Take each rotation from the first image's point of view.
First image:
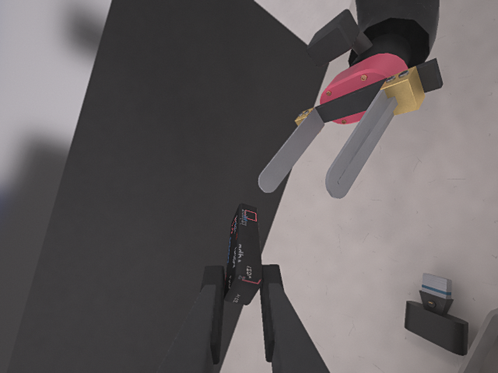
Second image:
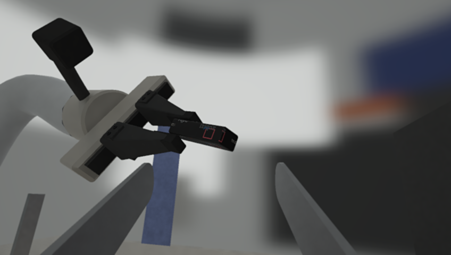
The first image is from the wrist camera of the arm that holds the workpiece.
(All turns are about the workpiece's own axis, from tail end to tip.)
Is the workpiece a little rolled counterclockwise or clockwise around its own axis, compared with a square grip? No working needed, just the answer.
Clockwise
